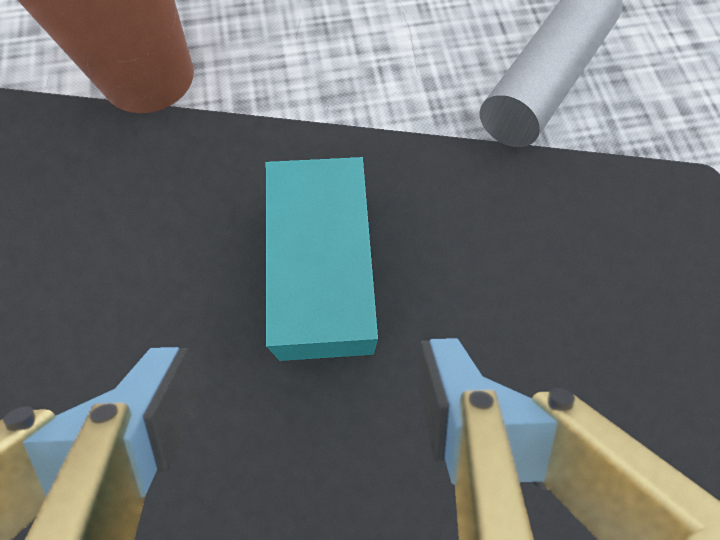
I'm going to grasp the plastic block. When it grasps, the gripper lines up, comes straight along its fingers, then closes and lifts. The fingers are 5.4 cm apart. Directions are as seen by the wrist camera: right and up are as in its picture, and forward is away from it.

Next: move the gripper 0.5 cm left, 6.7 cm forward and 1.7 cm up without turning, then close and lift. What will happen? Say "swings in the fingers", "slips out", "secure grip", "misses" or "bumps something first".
secure grip

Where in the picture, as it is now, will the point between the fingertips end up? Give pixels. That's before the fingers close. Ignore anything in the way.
[314, 287]

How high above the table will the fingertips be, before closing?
3.9 cm

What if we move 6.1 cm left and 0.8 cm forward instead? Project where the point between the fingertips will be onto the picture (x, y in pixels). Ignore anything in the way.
[71, 362]

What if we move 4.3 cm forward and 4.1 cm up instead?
[321, 217]

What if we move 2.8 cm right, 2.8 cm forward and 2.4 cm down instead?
[409, 428]

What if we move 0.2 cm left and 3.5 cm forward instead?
[312, 345]

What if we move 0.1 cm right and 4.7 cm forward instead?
[324, 340]

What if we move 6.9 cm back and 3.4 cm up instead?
[222, 165]

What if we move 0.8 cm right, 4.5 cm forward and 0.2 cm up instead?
[345, 334]
